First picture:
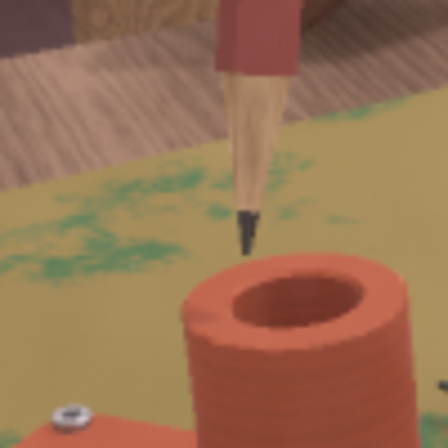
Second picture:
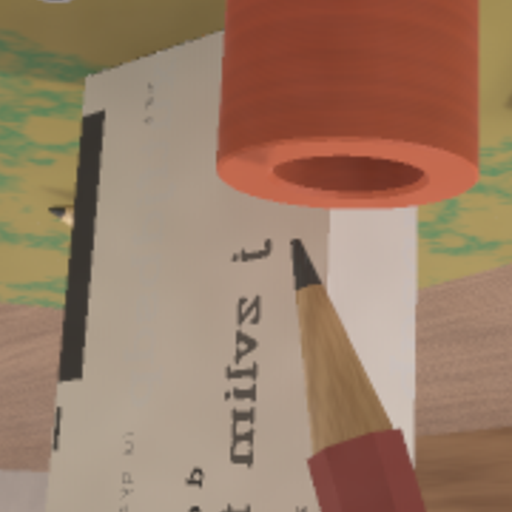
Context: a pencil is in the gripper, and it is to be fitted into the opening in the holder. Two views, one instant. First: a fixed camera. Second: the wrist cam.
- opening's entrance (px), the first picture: (294, 297)
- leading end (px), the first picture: (246, 255)
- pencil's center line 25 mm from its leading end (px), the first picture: (257, 57)
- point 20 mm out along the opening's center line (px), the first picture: (279, 154)
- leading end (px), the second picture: (295, 240)
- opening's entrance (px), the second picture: (348, 178)
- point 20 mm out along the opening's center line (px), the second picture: (343, 354)
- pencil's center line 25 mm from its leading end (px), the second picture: (359, 462)
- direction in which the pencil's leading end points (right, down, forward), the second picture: [-0.31, -0.90, 0.31]
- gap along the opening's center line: 7.9 mm
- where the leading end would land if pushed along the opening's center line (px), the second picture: (298, 171)
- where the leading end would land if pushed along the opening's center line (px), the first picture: (252, 310)

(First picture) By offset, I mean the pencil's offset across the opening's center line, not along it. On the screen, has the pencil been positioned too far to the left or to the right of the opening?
It has been positioned too far to the left.

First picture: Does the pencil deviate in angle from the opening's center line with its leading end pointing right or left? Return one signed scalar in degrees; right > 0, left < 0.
-9.3

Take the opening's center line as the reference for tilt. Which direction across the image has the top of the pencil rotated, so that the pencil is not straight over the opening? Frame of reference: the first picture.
Right

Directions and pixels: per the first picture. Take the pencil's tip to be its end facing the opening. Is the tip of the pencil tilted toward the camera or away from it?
toward

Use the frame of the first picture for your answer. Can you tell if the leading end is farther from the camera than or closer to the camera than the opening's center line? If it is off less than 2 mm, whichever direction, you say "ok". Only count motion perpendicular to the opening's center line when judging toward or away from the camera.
closer

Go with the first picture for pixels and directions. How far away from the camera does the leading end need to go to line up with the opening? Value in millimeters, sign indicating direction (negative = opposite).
2.7
